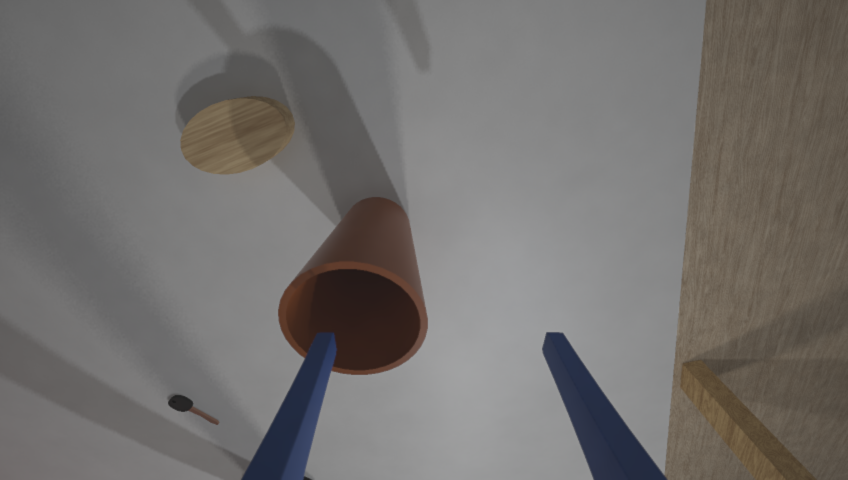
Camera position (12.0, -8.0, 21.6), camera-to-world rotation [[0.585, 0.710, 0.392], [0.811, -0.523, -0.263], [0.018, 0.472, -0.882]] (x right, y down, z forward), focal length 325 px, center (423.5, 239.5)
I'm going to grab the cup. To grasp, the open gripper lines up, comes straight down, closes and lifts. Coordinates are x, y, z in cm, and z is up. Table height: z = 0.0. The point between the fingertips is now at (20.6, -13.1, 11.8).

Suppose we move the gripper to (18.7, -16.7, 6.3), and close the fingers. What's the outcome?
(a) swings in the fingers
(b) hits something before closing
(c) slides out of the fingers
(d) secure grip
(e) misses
d

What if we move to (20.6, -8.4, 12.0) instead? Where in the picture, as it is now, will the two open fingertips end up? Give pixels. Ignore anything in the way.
(430, 288) and (663, 288)

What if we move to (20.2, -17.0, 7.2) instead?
(298, 306) and (451, 306)
